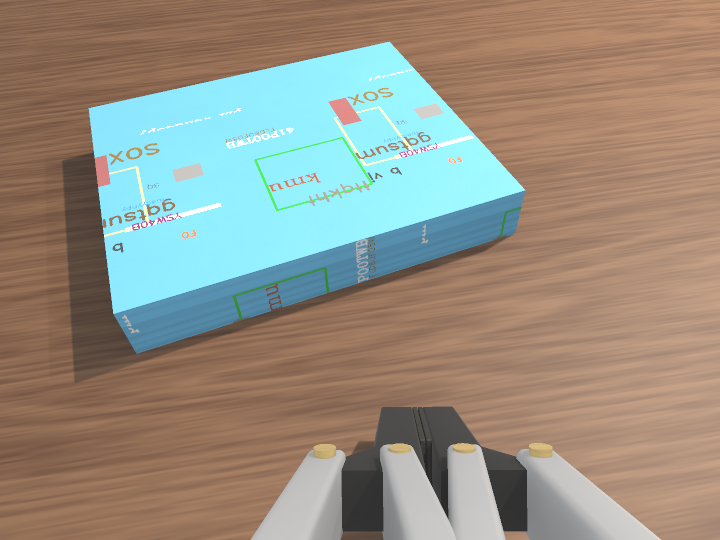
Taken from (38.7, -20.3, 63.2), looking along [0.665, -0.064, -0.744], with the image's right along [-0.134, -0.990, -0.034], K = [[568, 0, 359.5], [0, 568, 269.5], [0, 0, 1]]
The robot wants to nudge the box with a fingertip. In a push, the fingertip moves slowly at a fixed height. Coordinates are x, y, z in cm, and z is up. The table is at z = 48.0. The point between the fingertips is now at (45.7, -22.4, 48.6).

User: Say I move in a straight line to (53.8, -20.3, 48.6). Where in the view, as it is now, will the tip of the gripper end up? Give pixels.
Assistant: (317, 233)

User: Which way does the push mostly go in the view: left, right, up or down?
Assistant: up

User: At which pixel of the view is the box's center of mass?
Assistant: (288, 166)

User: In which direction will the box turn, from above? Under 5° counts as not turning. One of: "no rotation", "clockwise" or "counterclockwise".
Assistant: no rotation

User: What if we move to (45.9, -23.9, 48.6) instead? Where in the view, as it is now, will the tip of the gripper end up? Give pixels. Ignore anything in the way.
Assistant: (468, 415)

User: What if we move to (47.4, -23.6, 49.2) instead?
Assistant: (449, 357)
